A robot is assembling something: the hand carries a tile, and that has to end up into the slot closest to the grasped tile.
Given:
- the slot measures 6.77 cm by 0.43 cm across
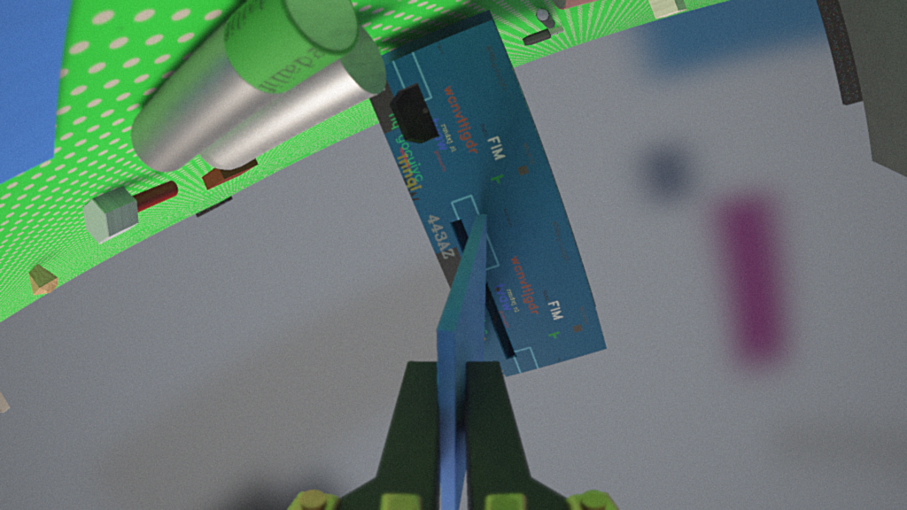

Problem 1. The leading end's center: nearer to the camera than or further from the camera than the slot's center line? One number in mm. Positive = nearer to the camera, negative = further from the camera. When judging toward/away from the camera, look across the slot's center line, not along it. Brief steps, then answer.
Leading end at (480, 292), slot at (485, 293)
Gap along the axis ≈ 2.5 mm
Pushed straight in, it lands at (481, 289)
Its miss has a component of 2.5 px nearer to the camera
Scale that way ≈ 2.13 px/mm
Offset = 2.5 / 2.13 = 1.2 mm
Answer: 1.2

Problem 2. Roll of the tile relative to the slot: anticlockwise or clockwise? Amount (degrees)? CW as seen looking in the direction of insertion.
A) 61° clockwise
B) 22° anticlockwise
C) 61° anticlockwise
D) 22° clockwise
D

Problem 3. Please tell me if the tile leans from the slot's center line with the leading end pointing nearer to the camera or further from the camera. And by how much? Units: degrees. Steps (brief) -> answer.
Leading end at (480, 292)
50 mm back along its center line: (467, 355)
If it were straight, that would be at (466, 356)
The difference has a component of 1.9 px nearer to the camera
At about 2.56 px/mm, that's 1.9 / 2.56 = 0.7 mm
Its tail end leans asin(0.7 / 50) = 1° that way, so its leading end points further from the camera
Answer: Further, 1°

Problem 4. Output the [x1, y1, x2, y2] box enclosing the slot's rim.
[451, 218, 515, 358]

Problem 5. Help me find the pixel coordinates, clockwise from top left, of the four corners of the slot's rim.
(451, 222), (460, 218), (515, 355), (506, 358)

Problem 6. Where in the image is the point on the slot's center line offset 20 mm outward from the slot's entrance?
(481, 314)
